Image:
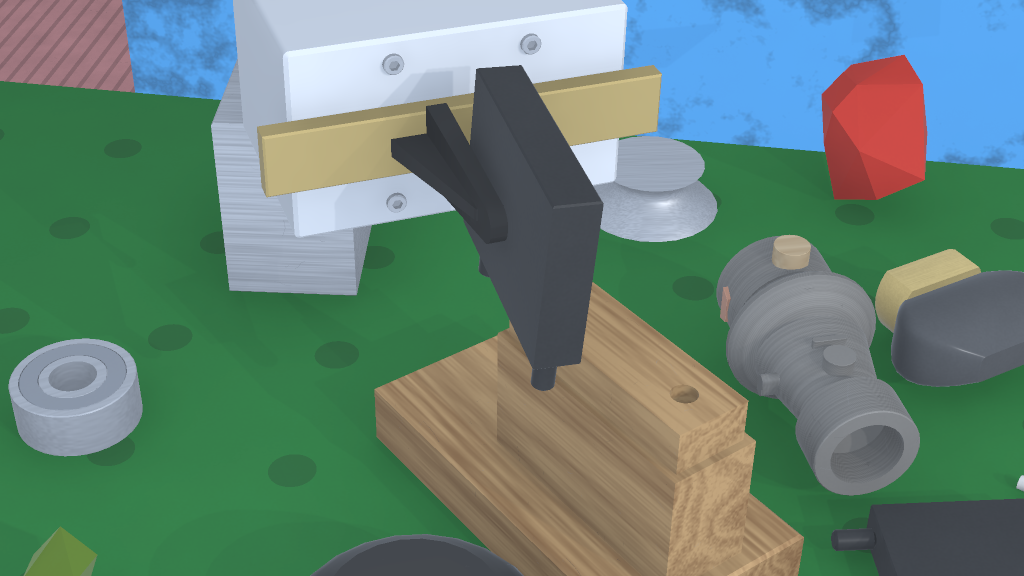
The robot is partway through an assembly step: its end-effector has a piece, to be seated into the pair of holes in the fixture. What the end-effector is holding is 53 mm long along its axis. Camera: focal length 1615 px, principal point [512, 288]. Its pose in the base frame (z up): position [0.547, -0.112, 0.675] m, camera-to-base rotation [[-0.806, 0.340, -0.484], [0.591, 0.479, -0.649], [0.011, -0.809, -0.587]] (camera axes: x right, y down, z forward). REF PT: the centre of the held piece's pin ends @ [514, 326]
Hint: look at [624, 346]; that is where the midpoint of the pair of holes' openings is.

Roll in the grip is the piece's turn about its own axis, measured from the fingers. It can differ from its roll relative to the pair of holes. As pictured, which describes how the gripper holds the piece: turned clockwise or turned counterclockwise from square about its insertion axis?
It's held turned clockwise from square.
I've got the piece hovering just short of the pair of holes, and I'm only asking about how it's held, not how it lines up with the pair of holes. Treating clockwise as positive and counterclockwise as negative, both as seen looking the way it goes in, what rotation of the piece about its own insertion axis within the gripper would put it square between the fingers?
-3°
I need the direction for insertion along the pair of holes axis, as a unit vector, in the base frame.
[0.00, 0.00, -1.00]
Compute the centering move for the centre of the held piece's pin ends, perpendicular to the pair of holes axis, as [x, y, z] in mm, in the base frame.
[-18.9, 17.0, 0.0]
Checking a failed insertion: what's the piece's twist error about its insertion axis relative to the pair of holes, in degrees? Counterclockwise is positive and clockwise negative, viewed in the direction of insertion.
-19°
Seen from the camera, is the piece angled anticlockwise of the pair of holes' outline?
No
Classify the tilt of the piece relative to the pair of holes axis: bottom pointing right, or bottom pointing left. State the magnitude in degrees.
4° left
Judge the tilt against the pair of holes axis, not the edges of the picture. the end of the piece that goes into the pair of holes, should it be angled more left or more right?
right
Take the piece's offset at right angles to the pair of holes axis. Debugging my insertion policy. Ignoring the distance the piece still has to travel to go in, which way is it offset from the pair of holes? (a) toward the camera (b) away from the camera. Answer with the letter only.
b
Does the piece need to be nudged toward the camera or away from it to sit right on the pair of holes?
Toward it
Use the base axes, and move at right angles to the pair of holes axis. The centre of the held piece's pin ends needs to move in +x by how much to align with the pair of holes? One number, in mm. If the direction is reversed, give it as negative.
-19
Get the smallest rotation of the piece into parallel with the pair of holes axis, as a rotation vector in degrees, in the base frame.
[4, 3, 0]
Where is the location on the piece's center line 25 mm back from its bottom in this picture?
[524, 238]
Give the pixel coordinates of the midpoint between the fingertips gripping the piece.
[533, 225]
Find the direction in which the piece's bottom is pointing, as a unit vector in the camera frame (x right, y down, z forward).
[-0.09, 0.79, 0.60]
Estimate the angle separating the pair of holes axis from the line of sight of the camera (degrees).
52
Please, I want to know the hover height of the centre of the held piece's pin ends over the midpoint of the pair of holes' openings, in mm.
4
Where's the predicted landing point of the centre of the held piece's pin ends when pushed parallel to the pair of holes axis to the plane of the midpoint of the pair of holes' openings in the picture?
[514, 338]
